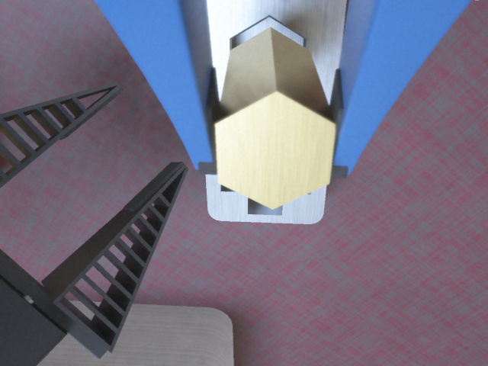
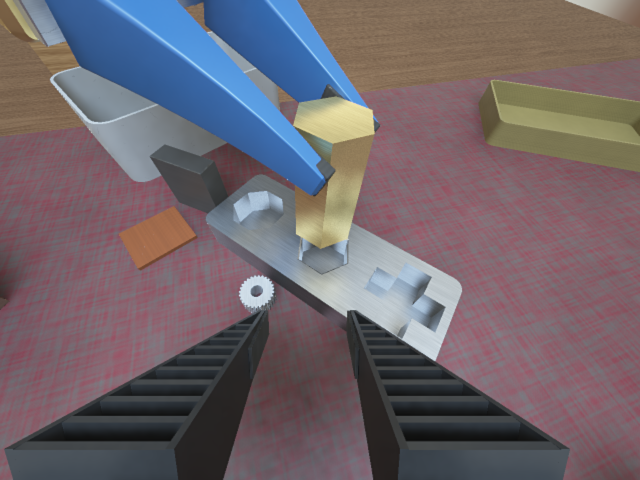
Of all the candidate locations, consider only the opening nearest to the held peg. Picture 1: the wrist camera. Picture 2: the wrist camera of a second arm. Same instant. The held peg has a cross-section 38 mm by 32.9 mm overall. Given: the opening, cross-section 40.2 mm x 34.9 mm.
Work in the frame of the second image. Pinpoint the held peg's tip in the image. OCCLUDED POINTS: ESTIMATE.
(322, 224)

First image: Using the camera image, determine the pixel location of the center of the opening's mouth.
(268, 61)

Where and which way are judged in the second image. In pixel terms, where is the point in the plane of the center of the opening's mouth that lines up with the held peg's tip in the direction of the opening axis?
(321, 246)

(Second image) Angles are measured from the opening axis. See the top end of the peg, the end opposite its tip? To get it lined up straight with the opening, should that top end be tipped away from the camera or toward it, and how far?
Toward the camera, 2 degrees.

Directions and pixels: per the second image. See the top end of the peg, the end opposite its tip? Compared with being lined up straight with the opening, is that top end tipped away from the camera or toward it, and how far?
Away from the camera, 2 degrees.

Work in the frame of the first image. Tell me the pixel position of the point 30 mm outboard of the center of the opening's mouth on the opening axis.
(266, 82)

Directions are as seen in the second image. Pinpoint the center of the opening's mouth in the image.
(323, 248)

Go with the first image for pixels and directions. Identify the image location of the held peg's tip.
(269, 73)

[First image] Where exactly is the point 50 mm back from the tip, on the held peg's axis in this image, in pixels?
(272, 122)

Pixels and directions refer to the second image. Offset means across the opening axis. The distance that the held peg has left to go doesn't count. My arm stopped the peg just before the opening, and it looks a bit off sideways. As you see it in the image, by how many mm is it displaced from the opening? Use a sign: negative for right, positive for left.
+2 mm

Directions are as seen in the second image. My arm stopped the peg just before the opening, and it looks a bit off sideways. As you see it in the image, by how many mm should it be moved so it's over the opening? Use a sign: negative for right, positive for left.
-2 mm

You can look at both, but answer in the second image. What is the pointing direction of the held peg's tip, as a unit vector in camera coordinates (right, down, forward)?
[-0.06, 0.58, 0.81]

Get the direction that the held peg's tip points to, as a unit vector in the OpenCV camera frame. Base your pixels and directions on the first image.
[0.03, -0.53, 0.85]

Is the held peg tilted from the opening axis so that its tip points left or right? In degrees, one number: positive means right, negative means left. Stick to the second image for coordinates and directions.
-1

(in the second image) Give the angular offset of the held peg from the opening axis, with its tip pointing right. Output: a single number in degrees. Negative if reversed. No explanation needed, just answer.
-1

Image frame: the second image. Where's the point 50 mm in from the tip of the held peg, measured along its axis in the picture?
(329, 161)

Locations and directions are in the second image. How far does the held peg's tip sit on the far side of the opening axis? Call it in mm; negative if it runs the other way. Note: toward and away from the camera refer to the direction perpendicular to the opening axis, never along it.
+2

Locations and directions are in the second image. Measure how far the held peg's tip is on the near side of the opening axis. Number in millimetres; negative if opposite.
-2

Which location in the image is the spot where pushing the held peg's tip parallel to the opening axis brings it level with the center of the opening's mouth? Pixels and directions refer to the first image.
(270, 55)

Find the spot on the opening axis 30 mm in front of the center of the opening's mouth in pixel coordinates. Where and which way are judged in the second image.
(326, 224)
